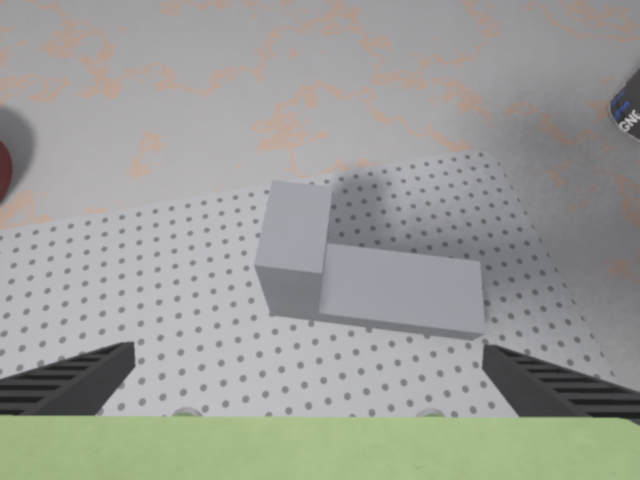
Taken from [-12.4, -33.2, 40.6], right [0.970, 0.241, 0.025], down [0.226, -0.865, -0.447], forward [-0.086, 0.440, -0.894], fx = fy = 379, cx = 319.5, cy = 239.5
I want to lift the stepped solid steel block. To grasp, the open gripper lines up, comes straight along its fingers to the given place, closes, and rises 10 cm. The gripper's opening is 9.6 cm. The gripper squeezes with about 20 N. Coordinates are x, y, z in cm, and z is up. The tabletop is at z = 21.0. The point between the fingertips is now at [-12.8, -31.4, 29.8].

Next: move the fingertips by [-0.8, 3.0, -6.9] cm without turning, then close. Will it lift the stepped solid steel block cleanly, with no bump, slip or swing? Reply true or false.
false
